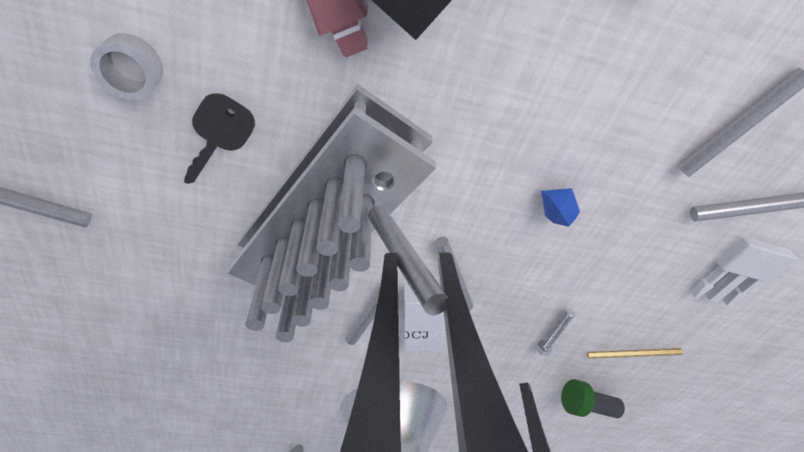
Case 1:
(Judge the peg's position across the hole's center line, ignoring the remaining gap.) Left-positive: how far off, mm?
2 mm

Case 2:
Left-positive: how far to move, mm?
-2 mm

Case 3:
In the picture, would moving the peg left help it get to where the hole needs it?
No

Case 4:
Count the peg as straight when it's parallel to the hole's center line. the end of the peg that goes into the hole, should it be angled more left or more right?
right

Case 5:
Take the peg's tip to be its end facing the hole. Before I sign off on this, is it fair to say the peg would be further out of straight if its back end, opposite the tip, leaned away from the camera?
No

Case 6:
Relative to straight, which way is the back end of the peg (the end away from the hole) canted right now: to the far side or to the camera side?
Camera side
